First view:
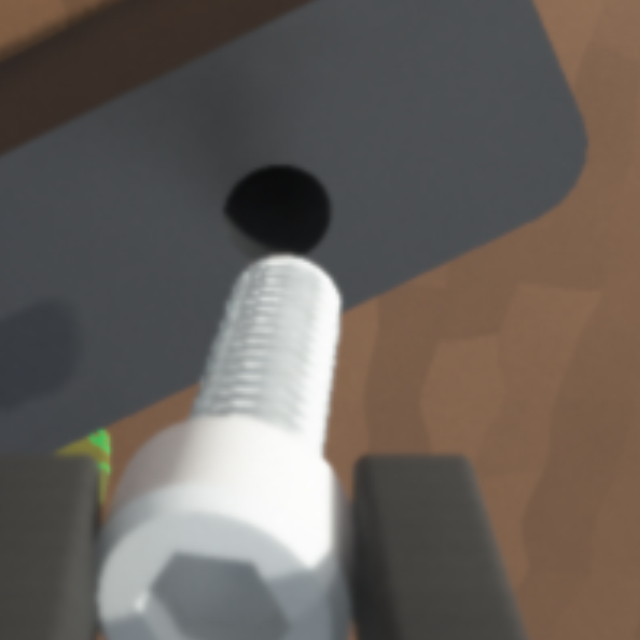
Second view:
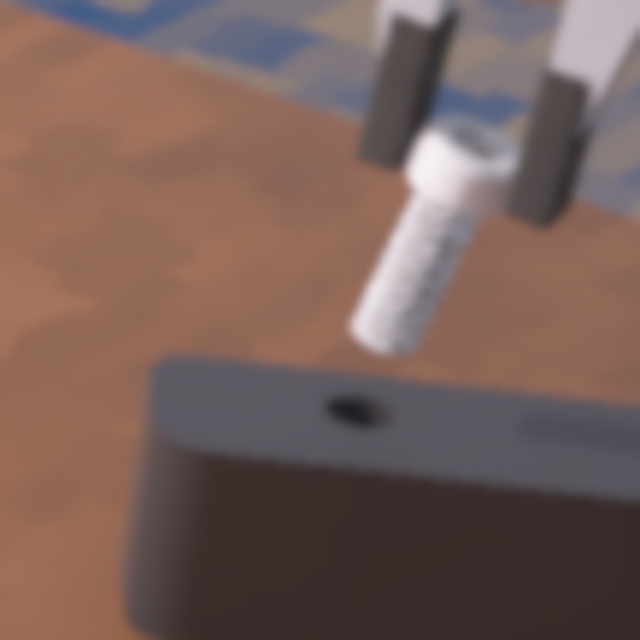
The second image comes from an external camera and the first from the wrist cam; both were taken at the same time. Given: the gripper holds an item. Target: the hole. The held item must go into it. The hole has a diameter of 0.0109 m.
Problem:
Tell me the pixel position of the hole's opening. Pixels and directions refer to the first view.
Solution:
(277, 214)
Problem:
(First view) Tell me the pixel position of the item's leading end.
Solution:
(285, 305)
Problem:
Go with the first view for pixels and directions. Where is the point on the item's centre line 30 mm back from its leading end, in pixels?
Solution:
(229, 546)
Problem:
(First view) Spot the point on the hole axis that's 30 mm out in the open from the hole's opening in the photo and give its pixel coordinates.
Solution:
(334, 412)
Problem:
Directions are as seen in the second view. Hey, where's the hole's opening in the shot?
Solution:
(361, 412)
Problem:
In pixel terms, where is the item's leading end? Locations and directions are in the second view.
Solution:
(385, 335)
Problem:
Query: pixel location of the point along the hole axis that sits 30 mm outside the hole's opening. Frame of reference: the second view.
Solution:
(393, 228)
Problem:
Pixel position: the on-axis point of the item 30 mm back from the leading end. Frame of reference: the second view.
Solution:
(463, 174)
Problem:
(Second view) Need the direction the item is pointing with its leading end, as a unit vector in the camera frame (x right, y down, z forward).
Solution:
[-0.29, 0.81, 0.51]
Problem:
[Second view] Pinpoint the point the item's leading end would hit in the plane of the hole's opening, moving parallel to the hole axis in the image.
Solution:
(372, 407)
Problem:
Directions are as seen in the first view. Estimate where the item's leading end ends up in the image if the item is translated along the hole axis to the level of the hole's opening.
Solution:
(268, 239)
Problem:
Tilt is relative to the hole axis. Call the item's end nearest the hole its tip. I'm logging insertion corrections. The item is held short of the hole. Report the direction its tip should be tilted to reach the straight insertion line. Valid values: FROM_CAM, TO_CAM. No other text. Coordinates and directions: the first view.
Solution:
TO_CAM
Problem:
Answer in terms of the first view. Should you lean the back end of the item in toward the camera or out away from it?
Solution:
away
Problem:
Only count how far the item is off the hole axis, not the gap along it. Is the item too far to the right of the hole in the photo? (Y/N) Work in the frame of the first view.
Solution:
N
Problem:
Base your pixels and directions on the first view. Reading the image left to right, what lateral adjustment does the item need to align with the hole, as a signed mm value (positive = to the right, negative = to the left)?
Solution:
+1.5 mm
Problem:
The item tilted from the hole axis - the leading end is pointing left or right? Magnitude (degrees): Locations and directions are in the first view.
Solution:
right, 14°
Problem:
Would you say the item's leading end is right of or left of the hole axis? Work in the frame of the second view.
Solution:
right
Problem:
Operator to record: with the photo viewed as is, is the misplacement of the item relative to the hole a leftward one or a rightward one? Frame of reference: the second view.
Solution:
Rightward
